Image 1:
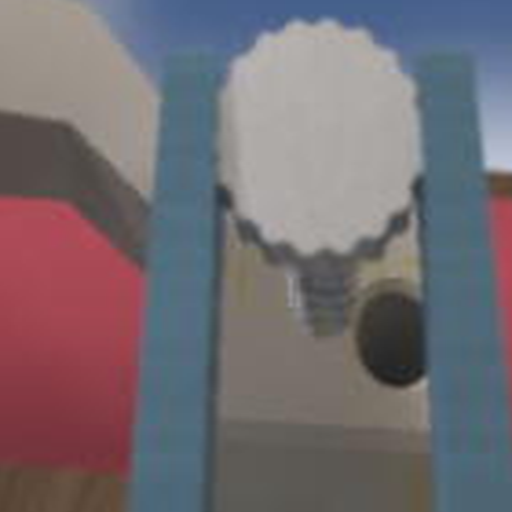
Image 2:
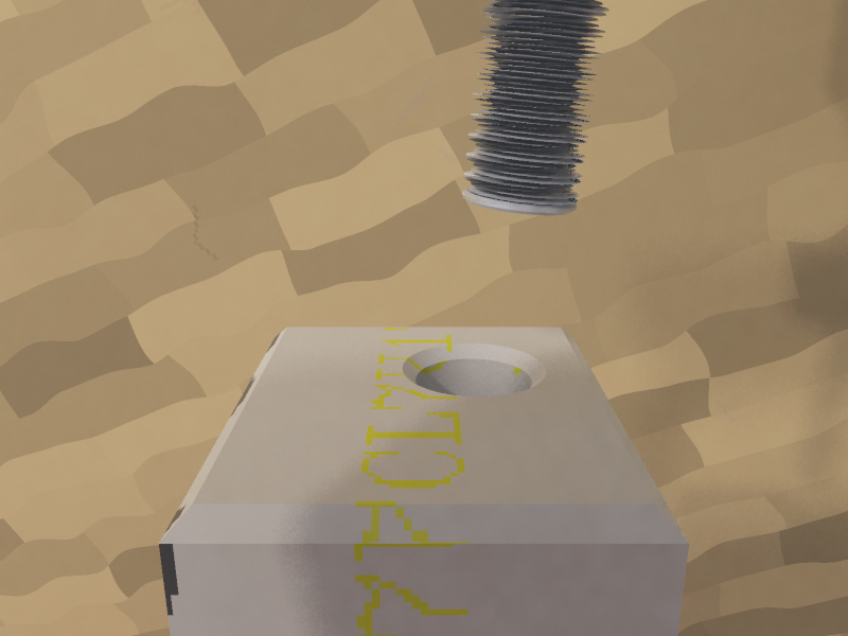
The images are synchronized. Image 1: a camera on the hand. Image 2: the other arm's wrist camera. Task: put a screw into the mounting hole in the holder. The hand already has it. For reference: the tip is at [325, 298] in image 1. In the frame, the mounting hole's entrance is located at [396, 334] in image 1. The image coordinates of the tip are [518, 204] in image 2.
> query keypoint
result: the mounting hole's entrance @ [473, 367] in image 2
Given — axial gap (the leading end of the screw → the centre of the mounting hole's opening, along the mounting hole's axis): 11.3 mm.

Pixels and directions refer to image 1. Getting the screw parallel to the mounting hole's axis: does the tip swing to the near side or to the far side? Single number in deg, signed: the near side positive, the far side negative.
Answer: 5
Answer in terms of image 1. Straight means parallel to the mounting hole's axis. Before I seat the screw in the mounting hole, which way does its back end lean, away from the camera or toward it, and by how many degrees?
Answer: Toward the camera, by 5 degrees.
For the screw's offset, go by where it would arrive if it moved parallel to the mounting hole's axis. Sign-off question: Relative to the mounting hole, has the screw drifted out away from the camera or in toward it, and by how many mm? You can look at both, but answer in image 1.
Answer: In toward the camera, 1.8 mm
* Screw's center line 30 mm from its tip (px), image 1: [319, 166]
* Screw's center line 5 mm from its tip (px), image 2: [532, 102]
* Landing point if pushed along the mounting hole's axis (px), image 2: [510, 409]
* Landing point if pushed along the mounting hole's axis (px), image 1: [326, 352]
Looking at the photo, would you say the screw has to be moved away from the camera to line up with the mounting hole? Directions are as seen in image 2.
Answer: Yes
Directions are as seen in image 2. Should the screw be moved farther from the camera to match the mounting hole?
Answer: Yes
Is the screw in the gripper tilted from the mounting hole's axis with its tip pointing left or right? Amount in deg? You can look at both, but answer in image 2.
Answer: Left, 5°
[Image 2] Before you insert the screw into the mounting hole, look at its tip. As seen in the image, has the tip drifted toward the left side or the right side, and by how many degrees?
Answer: The left side, 5 degrees
